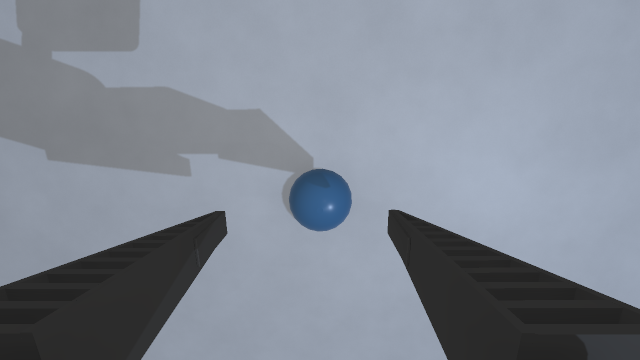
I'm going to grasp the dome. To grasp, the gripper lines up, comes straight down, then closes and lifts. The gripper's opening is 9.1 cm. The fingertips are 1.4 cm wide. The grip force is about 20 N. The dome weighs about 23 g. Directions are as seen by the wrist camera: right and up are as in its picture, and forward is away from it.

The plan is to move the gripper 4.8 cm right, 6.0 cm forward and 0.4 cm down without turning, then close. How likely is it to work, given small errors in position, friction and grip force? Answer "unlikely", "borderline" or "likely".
unlikely

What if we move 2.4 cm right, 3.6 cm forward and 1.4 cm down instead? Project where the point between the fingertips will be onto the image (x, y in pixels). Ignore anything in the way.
(343, 233)

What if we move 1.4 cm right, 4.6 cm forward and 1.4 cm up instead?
(329, 193)

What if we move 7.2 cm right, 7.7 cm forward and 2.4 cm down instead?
(395, 235)

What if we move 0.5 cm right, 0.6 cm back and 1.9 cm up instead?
(315, 188)
